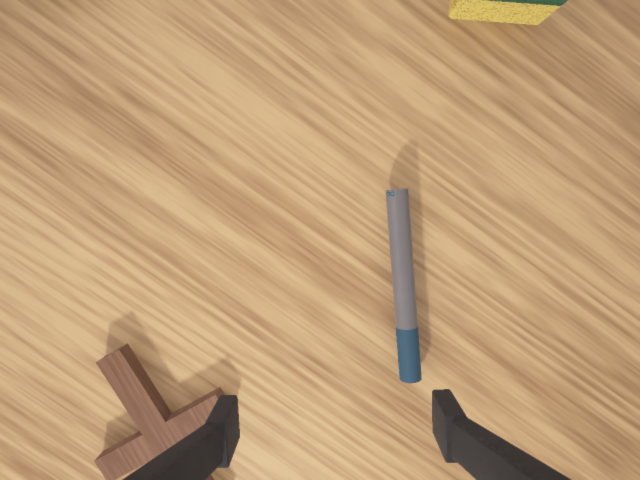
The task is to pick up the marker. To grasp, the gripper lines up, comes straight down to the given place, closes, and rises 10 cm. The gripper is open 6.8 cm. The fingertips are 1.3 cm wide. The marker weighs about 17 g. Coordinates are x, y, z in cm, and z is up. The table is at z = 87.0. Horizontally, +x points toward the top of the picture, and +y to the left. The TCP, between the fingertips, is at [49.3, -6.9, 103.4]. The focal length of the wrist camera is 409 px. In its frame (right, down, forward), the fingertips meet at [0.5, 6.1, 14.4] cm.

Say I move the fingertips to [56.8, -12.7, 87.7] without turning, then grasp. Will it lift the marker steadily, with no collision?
Yes.
